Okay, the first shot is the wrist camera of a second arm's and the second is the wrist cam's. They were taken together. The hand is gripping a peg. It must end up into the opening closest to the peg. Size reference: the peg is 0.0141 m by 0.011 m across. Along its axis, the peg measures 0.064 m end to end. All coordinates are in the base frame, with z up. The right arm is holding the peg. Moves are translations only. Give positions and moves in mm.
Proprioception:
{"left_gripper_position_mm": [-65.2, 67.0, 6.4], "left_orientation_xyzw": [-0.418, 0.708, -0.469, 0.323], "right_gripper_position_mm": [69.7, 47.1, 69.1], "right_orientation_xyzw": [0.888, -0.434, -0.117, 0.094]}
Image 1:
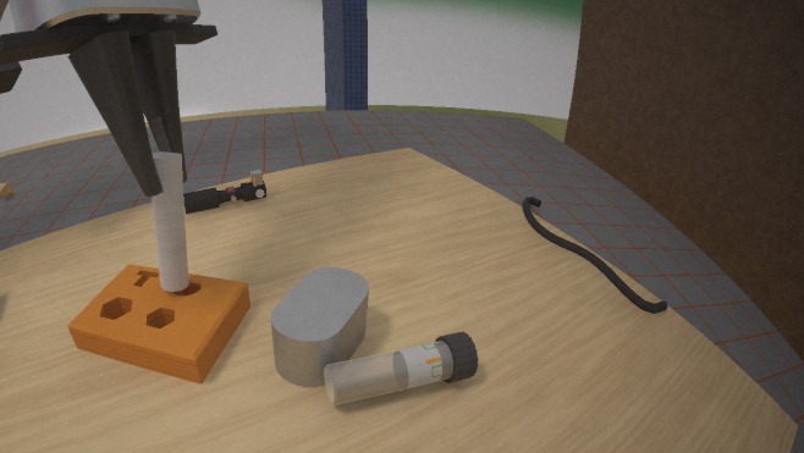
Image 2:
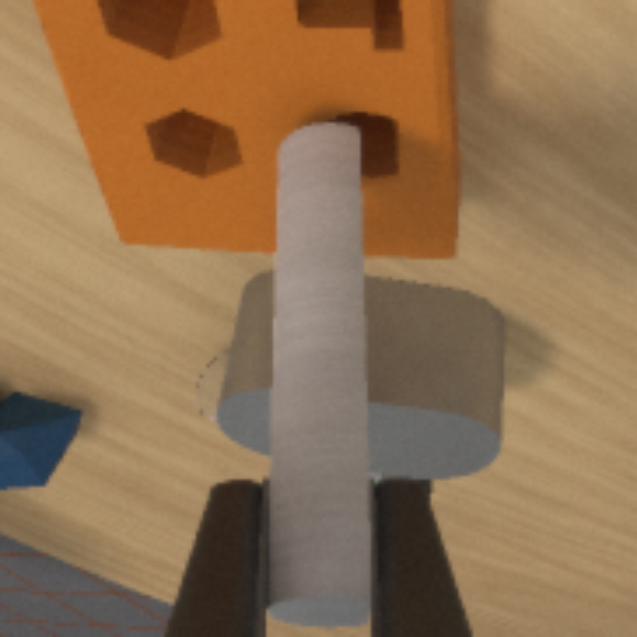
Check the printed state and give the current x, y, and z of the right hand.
[69.7, 47.1, 69.1]
